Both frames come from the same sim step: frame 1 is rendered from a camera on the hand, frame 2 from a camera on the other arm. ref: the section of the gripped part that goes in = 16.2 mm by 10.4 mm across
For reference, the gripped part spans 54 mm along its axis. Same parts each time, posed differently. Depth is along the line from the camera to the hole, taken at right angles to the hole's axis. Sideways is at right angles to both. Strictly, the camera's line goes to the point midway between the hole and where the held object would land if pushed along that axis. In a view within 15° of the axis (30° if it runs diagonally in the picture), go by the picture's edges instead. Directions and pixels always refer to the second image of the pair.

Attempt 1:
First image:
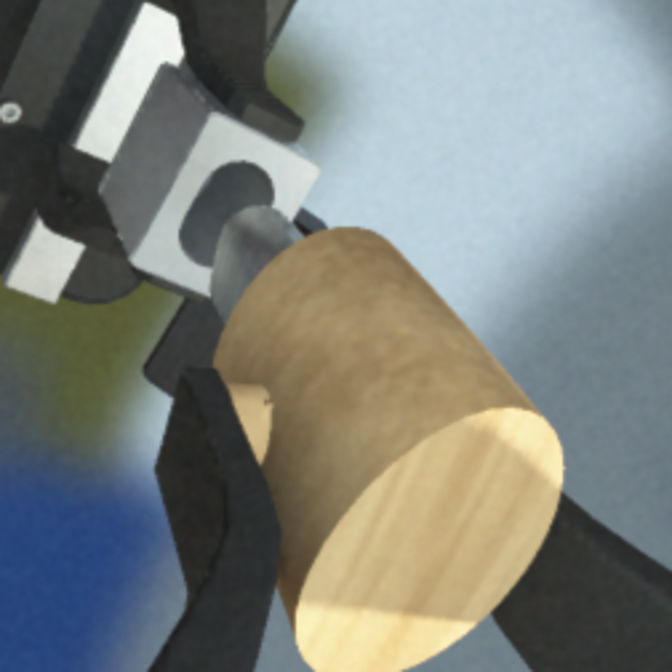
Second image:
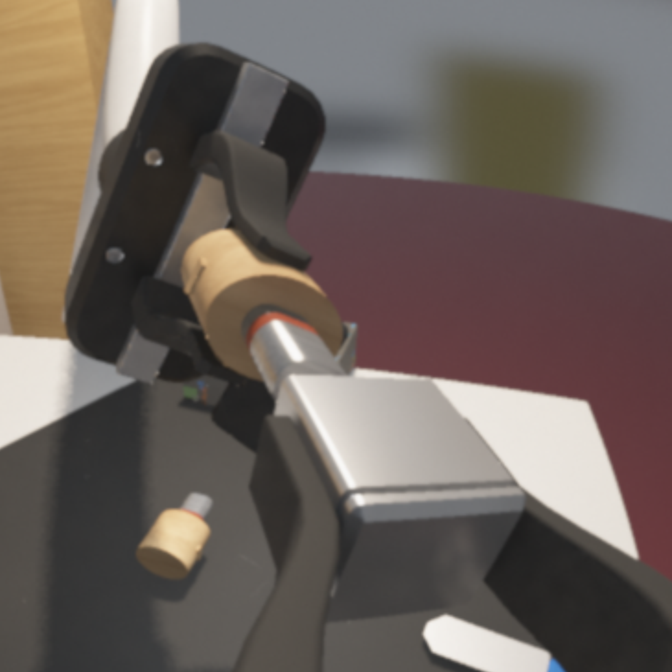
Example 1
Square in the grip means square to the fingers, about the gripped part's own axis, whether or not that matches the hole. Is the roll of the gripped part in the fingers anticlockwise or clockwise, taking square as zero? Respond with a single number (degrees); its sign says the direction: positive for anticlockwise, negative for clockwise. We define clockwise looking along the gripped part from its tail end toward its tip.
0
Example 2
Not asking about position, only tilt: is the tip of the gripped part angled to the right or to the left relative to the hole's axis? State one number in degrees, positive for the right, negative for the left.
0
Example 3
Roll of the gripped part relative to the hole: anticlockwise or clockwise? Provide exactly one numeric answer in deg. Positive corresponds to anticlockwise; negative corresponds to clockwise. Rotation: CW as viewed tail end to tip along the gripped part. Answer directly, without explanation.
19
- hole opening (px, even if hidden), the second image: (347, 432)

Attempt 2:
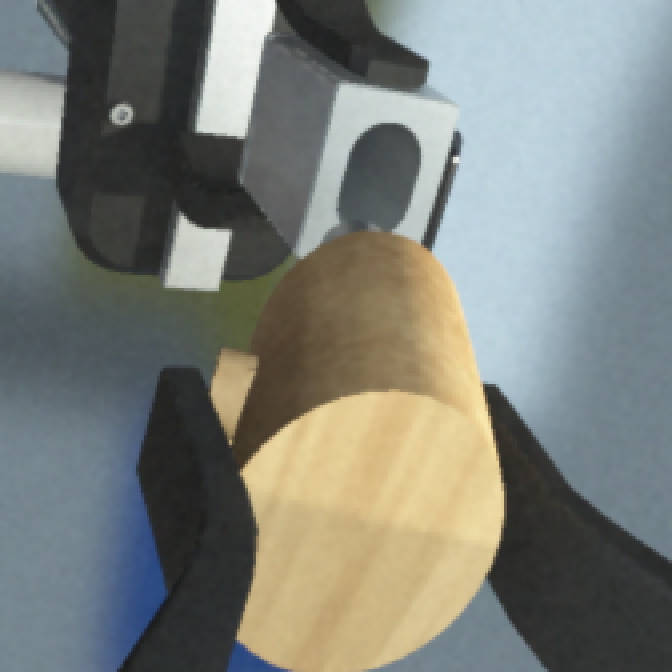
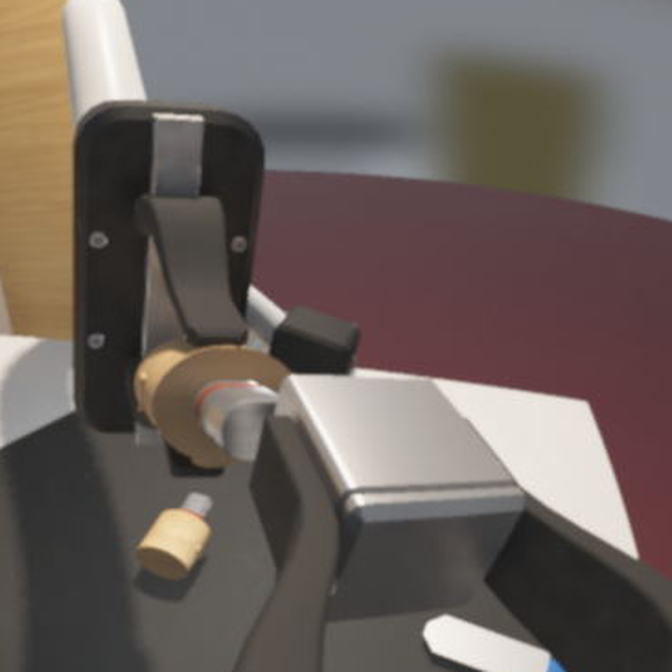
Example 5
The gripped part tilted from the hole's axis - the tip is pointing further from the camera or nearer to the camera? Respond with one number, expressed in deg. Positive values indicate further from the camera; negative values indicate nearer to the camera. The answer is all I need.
-19
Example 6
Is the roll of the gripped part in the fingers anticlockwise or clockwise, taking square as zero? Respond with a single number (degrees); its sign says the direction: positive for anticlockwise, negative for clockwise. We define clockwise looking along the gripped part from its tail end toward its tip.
0
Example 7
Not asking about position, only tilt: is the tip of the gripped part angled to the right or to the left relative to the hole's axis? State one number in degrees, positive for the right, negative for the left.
13
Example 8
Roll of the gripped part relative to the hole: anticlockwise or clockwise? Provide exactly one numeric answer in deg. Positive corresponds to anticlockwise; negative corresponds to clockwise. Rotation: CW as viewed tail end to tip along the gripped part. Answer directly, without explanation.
0
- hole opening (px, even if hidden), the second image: (347, 432)
